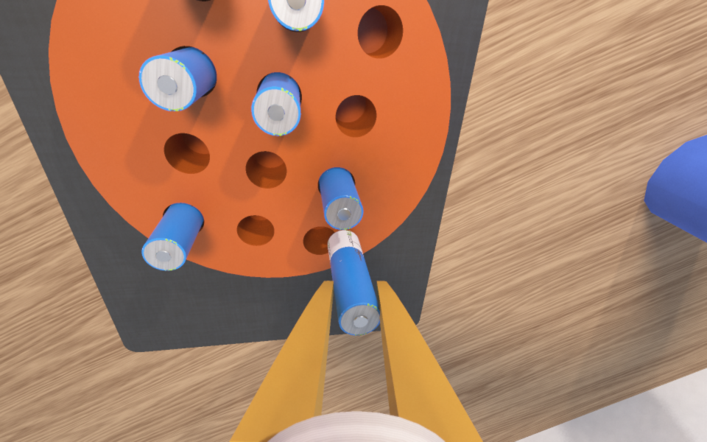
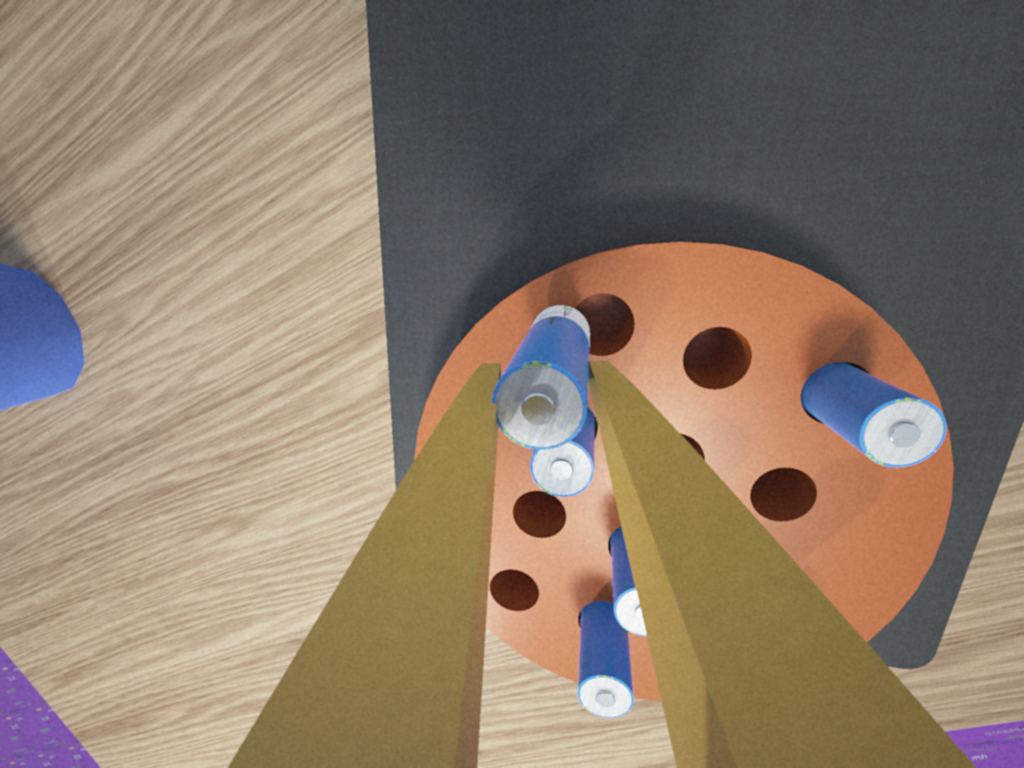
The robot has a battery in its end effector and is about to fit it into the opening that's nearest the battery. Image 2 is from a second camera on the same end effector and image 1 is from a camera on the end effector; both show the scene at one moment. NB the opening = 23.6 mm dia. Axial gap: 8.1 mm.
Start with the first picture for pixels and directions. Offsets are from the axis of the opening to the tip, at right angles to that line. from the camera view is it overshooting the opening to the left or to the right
to the right

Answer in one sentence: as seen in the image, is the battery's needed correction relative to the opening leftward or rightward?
Its needed correction is leftward.

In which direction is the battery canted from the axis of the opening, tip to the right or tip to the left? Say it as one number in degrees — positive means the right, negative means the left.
0

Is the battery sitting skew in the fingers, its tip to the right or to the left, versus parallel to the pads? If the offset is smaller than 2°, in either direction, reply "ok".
left

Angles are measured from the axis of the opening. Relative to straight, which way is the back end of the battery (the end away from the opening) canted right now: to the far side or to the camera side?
Camera side

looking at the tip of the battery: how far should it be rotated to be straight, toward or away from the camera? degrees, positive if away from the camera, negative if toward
-3°
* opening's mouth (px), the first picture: [320, 241]
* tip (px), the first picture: [343, 243]
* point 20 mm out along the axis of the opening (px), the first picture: [322, 258]
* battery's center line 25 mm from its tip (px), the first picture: [348, 265]
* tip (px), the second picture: [560, 334]
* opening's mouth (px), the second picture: [602, 325]
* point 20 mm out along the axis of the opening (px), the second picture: [602, 335]
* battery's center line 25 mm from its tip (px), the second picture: [554, 352]
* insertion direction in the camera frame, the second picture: [0.18, -0.28, 0.94]
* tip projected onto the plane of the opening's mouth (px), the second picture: [562, 330]
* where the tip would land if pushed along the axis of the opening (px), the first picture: [341, 236]

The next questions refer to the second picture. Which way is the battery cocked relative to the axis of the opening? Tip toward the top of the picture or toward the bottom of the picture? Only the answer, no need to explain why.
up

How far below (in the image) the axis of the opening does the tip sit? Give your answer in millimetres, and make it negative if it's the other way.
2.3
